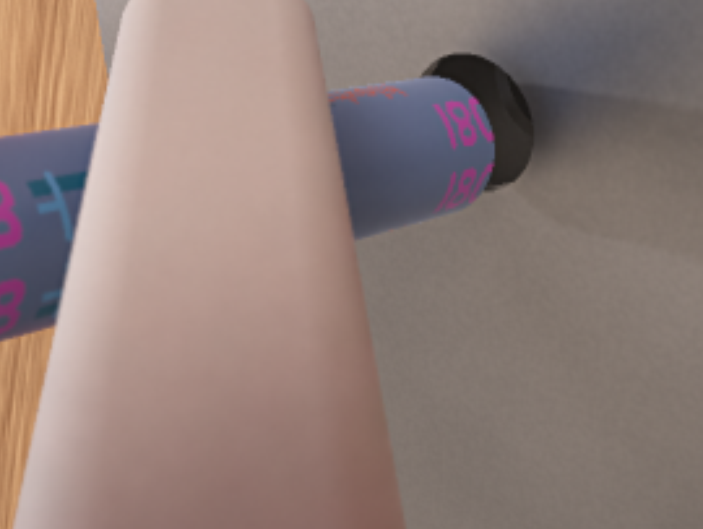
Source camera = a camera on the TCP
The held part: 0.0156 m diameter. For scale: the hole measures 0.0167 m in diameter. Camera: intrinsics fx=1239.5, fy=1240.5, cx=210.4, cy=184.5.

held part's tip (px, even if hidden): (443, 144)
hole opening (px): (470, 123)
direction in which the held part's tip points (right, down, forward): [0.69, -0.14, 0.71]
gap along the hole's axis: 4.7 mm
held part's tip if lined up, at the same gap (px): (446, 135)
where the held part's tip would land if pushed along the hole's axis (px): (467, 132)
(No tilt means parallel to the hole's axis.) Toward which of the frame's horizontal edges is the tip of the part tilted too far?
Toward the bottom edge
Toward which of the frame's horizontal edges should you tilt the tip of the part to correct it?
Toward the top edge
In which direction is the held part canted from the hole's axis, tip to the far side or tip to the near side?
far side
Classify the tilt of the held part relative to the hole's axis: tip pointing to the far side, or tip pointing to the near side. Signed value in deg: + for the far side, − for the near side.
8
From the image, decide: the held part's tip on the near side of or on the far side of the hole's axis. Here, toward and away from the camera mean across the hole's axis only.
far side
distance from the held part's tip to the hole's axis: 1.2 mm
